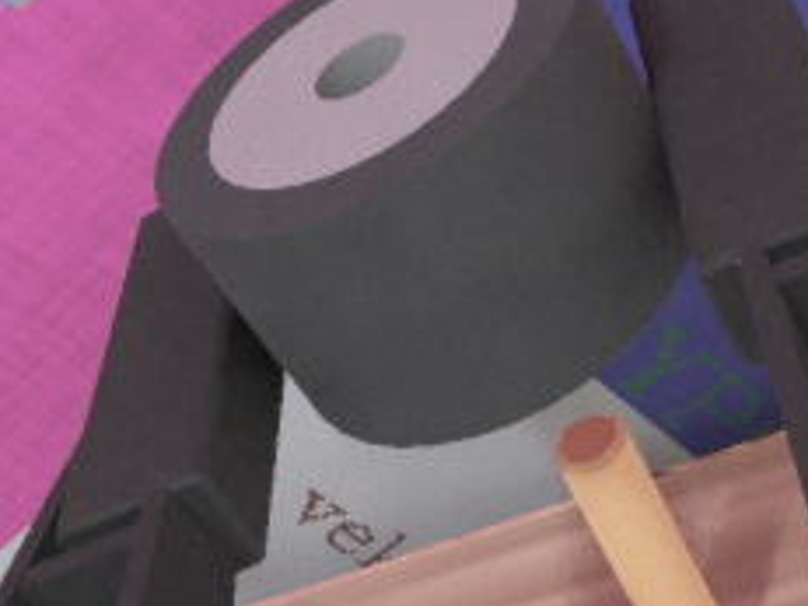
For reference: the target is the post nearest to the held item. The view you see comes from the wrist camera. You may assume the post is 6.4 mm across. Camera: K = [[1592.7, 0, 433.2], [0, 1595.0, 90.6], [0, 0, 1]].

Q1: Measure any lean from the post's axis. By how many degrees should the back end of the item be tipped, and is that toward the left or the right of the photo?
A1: 4°, toward the right.
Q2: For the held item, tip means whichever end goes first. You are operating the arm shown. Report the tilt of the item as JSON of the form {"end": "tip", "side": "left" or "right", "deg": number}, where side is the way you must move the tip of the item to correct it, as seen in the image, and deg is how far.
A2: {"end": "tip", "side": "left", "deg": 4}
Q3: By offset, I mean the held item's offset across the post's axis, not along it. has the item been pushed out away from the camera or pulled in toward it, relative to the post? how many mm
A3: pulled in toward the camera, 5.5 mm
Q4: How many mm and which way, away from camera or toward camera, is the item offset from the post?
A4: 5.5 mm toward the camera.
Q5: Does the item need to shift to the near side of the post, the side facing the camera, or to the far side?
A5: far
